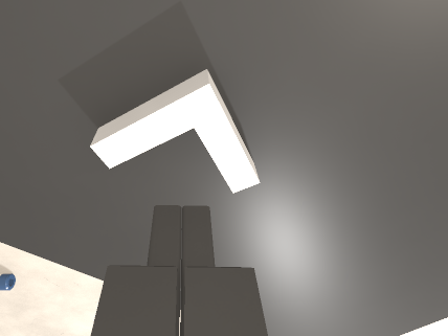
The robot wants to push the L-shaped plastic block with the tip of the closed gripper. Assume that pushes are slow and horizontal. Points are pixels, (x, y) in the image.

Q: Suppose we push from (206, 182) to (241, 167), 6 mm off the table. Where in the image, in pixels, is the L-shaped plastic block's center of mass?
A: (186, 132)

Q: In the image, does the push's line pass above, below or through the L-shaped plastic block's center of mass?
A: Below it

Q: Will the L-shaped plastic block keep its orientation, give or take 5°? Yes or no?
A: No
